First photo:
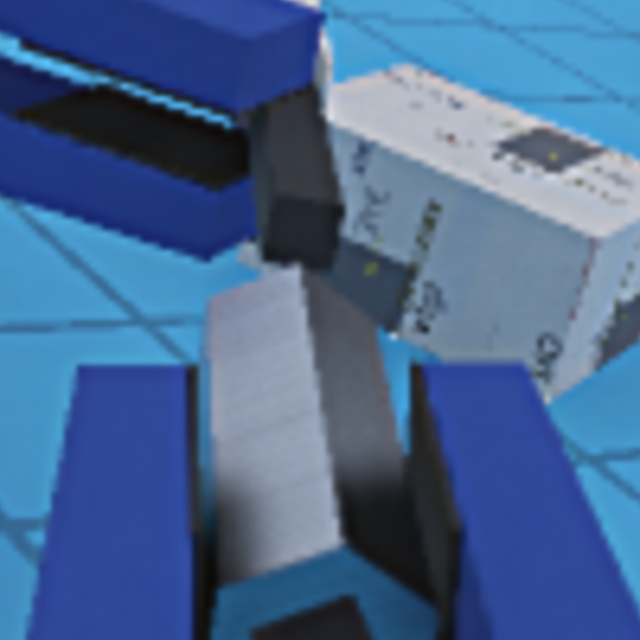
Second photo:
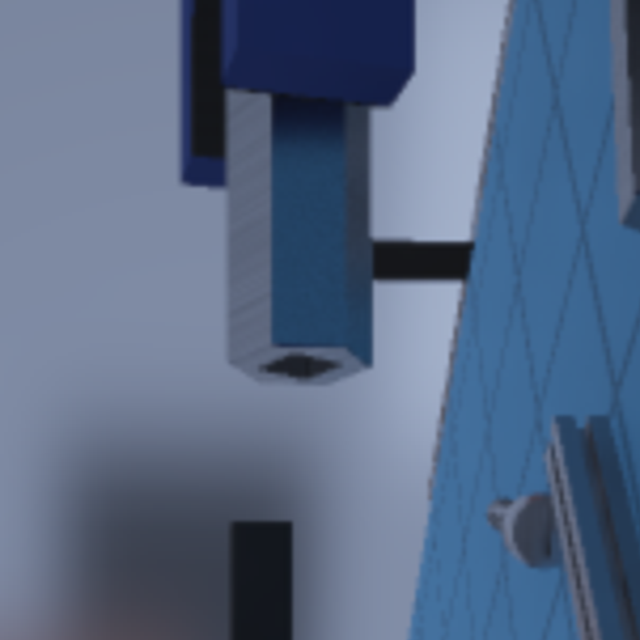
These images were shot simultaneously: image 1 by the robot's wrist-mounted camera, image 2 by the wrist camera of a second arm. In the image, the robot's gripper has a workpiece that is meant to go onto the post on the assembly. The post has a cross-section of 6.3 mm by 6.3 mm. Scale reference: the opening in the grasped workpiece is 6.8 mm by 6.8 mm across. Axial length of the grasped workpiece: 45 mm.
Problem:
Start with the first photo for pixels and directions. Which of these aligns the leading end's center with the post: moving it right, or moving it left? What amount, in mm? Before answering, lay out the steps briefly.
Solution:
Leading end at (283, 351), post at (303, 233)
Gap along the axis ≈ 16.5 mm
Pushed straight on, it lands at (273, 274)
Its miss has a component of 34.6 px left
Scale that way ≈ 11.67 px/mm
Offset = 34.6 / 11.67 = 3.0 mm
Final answer: right, 3.0 mm
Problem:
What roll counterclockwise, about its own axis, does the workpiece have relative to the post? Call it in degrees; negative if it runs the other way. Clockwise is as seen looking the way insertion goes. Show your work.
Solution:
Across its leading end, its midline runs from (198, 383) to (368, 320)
Matched to the post, that would run from (193, 337) to (371, 366)
So it's rolled about 32° counterclockwise
Final answer: 32
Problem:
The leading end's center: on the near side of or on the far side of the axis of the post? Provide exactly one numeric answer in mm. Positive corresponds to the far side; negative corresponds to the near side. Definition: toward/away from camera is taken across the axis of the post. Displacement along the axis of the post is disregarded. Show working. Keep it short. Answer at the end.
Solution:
The first photo: leading end at (283, 351), post at (303, 233)
The second photo: leading end at (300, 366), post at (260, 526)
Let g be the gap along the axis, d the offset away from the first photo's camera, and s the offset to the right in the first photo
s ≈ -3.0 mm
In the first photo it looks 8.9 mm out along the axis: 0.35 g + 0.93 d + 0.02 s = 8.9
In the second photo it looks 16.5 mm out along the axis: 0.98 g - 0.07 d - 0.18 s = 16.5
Solving: g = 16.5 mm, d = 3.4 mm
Final answer: 3.4
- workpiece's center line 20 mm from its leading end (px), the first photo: (297, 466)
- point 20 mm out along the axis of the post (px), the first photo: (317, 325)
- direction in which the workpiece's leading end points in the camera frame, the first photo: [-0.07, -0.44, 0.90]
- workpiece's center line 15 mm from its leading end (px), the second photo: (300, 226)
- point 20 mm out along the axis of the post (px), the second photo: (260, 339)
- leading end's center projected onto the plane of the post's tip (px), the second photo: (300, 523)
